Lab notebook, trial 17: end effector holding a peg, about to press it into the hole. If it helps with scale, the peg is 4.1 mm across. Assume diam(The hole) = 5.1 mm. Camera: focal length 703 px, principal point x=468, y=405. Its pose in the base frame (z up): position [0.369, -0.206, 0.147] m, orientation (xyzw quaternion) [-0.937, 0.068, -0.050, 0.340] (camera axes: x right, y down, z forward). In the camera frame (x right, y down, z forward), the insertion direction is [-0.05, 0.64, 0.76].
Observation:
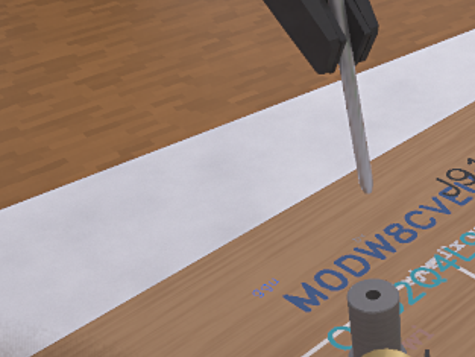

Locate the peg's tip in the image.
x=368, y=192
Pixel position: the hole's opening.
x=373, y=294
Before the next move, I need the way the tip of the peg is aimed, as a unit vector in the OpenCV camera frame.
[0.09, 0.83, 0.54]
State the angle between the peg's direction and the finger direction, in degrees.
36
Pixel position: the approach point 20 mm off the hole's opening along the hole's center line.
x=369, y=245
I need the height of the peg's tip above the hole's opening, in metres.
0.0385
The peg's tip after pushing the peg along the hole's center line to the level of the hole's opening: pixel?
x=375, y=294
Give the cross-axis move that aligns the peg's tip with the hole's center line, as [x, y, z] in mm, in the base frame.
[-0.7, -0.3, 0.0]
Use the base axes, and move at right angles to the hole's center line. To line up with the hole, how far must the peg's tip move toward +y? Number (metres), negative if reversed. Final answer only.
-0.0003
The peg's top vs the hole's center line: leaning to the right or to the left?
Left
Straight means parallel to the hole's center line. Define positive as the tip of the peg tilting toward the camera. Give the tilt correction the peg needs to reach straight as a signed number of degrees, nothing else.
-18
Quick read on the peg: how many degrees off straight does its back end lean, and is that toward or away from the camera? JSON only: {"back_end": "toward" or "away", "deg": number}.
{"back_end": "away", "deg": 18}
